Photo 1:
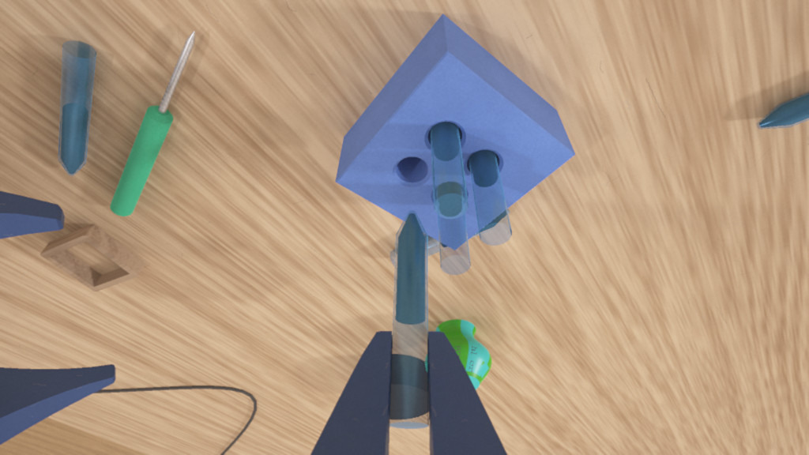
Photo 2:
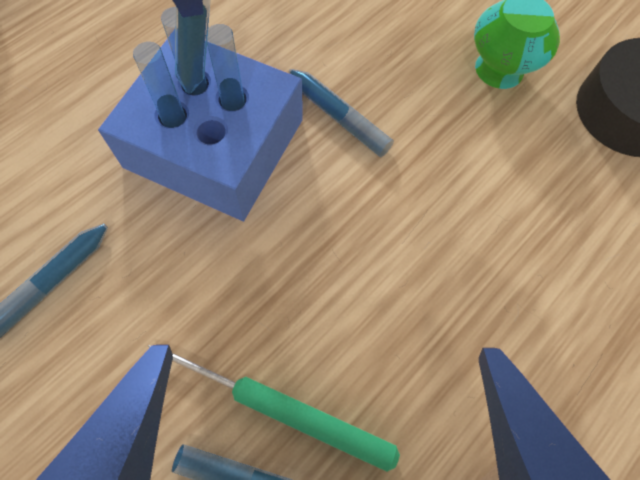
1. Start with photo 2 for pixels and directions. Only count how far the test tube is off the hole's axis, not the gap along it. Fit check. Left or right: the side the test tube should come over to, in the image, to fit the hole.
Right
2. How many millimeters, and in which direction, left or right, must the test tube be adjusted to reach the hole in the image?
3 mm, right
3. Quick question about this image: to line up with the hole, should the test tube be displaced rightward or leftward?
It should be displaced rightward.
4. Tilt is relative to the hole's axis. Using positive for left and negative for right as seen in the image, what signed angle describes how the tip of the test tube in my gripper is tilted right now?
13.5°
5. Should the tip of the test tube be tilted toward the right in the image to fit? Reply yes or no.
yes
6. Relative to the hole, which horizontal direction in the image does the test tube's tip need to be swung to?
Right
